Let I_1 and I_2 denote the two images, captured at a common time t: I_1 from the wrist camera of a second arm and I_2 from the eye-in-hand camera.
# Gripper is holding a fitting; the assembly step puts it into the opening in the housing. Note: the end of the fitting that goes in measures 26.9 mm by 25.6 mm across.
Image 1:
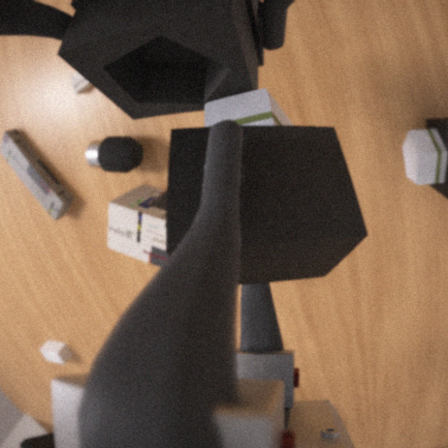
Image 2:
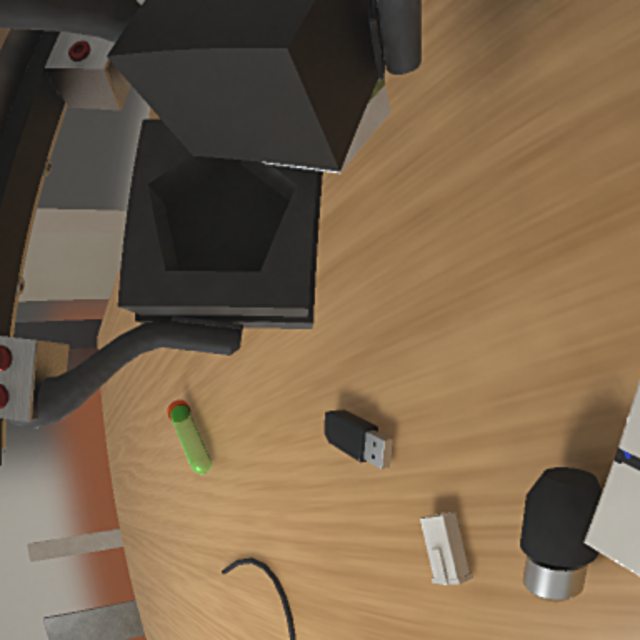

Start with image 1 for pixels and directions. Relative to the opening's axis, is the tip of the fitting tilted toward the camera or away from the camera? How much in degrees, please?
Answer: 20° away
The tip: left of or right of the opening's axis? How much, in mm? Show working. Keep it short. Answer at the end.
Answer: Tip at (245, 122), opening at (166, 78)
Gap along the axis ≈ 5.0 mm
Pushed straight in, it lands at (245, 107)
Its miss has a component of 82.0 px right
Scale that way ≈ 3.68 px/mm
Offset = 82.0 / 3.68 = 22.3 mm
=> 22.3 mm right
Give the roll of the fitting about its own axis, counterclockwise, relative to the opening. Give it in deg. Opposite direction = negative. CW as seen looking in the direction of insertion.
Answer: -14
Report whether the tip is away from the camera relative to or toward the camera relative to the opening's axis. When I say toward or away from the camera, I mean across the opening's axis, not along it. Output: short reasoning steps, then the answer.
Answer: Image 1: tip at (245, 122), opening at (166, 78)
Image 2: tip at (321, 124), opening at (218, 206)
Let g be the gap along the axis, d the offset away from image 1's camera, and s the offset to the right in image 1
s ≈ 22.3 mm
In image 1 it looks 9.4 mm out along the axis: 0.83 g + 0.54 d - 0.09 s = 9.4
In image 2 it looks 6.2 mm out along the axis: 0.34 g - 0.7 d + 0.62 s = 6.2
Solving: g = 5.1 mm, d = 13.4 mm
=> away
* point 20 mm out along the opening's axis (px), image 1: (156, 150)
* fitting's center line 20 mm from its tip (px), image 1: (252, 178)
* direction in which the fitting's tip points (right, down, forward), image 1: [-0.13, -0.91, 0.40]
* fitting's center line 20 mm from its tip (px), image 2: (294, 59)
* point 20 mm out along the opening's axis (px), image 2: (200, 171)
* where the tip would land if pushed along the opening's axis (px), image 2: (320, 134)
